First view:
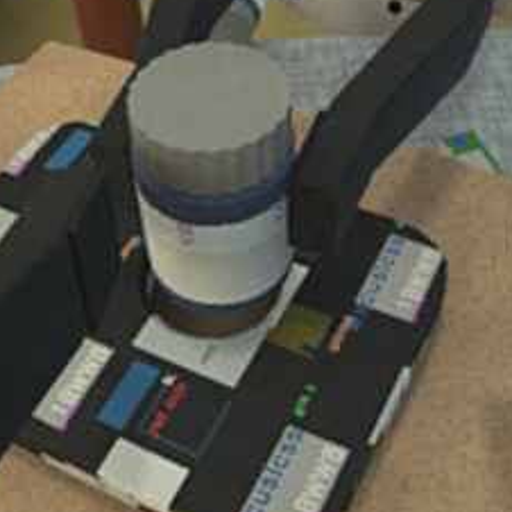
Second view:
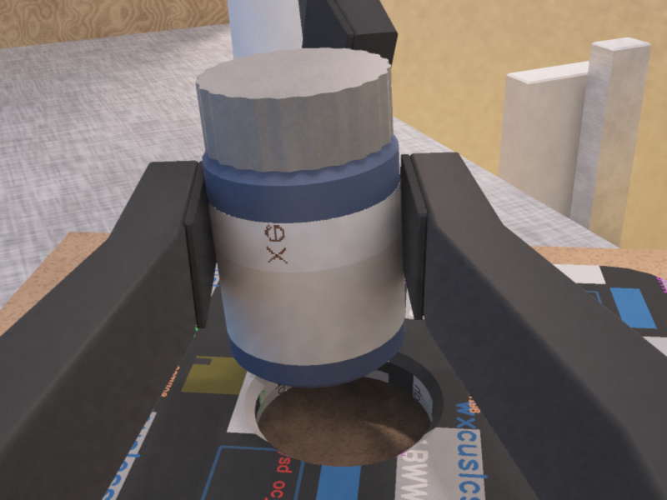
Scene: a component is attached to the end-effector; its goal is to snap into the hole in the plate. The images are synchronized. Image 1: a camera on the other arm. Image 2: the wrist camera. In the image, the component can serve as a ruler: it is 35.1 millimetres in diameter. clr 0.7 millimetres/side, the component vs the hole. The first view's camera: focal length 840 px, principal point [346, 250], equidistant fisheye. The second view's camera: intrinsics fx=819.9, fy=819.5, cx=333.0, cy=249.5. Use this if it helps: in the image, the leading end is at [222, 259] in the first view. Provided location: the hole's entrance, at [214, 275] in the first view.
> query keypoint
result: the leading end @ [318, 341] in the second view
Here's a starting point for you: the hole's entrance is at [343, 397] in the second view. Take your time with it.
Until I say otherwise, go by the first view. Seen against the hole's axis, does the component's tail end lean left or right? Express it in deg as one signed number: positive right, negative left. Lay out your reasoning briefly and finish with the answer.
Leading end at [222, 259]
50 mm back along its center line: [210, 110]
If it were straight, that would be at [201, 105]
The difference has a component of 8.9 px right
At about 4.91 px/mm, that's 8.9 / 4.91 = 1.8 mm
Its tail end leans asin(1.8 / 50) = 2° that way, so its leading end points left
=> +2

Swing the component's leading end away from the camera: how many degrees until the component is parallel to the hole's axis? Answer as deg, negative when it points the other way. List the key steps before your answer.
Leading end at [222, 259]
50 mm back along its center line: [210, 110]
If it were straight, that would be at [201, 105]
The difference has a component of 6.1 px toward the camera
At about 3.16 px/mm, that's 6.1 / 3.16 = 1.9 mm
Its tail end leans asin(1.9 / 50) = 2° that way, so its leading end points away from the camera
=> -2

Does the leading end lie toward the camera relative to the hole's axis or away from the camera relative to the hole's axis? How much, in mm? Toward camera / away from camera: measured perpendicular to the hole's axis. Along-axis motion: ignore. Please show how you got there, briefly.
The first view: leading end at [222, 259], hole at [214, 275]
The second view: leading end at [318, 341], hole at [343, 397]
Let g be the gap along the axis, d the offset away from the first view's camera, and s the offset to the right in the first view
s ≈ 2.8 mm
In the first view it looks 3.5 mm out along the axis: 0.62 g + 0.78 d - 0.01 s = 3.5
In the second view it looks 11.1 mm out along the axis: 0.79 g - 0.53 d - 0.31 s = 11.1
Solving: g = 11.9 mm, d = -4.9 mm
=> toward, 4.9 mm
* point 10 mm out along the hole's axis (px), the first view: [210, 251]
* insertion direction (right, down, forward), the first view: [-0.02, 0.64, 0.77]
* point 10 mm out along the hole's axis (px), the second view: [342, 357]
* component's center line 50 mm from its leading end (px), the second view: [295, 98]
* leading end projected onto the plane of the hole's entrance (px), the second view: [319, 389]
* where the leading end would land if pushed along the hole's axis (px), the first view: [227, 288]
